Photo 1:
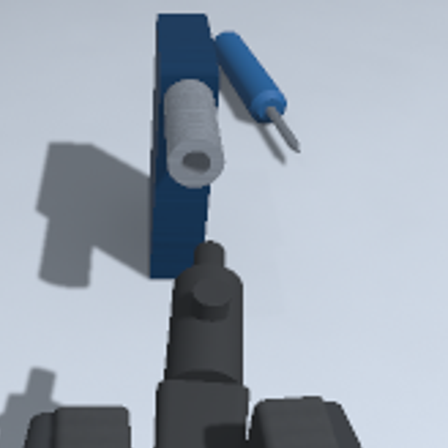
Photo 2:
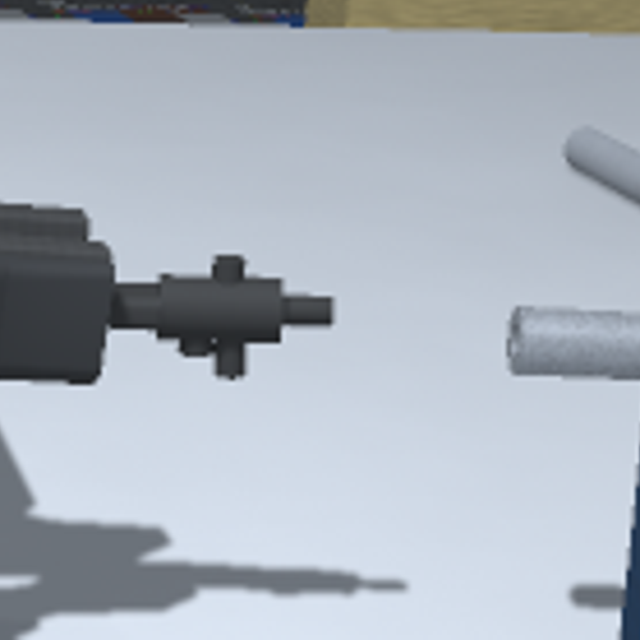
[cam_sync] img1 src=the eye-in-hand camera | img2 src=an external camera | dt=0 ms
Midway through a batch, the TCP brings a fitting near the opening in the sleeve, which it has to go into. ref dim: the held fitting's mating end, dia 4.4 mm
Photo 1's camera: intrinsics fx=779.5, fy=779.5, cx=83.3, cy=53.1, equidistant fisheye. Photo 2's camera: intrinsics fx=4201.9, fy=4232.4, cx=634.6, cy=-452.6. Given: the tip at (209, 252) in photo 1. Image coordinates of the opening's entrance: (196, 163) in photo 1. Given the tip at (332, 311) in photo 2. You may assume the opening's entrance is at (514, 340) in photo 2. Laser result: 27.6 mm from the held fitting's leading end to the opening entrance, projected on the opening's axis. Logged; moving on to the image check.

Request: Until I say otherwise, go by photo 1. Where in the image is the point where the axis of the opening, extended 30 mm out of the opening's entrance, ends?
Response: (208, 278)

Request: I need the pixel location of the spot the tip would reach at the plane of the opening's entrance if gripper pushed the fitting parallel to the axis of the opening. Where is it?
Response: (197, 148)

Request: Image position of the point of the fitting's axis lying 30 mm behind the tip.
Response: (200, 427)

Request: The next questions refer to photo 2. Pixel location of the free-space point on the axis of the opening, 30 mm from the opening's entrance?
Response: (314, 330)

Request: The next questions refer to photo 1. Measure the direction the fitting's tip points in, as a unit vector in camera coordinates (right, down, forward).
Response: [0.15, -0.45, 0.88]

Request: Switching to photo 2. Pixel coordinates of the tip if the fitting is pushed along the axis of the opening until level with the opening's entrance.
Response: (517, 320)

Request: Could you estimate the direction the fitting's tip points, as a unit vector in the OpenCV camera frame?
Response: [0.99, 0.05, 0.14]

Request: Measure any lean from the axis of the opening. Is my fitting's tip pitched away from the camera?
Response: No.

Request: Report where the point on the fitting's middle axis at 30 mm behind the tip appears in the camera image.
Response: (125, 306)

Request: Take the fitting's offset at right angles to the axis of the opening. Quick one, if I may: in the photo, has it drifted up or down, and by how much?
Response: Up, 3 mm
